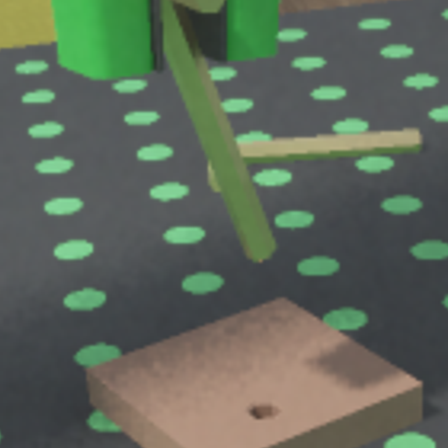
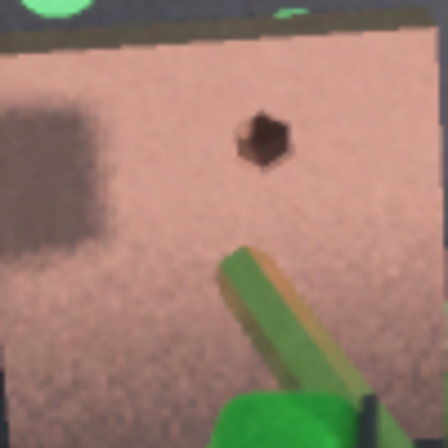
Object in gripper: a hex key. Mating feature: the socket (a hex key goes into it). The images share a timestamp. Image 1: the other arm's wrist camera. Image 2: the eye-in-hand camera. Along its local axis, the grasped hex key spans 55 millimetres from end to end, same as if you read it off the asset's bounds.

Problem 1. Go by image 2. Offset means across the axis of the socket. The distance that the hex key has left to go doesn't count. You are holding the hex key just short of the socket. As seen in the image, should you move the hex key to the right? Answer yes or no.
Yes
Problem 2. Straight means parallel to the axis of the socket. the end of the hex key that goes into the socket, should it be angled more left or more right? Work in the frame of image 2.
right
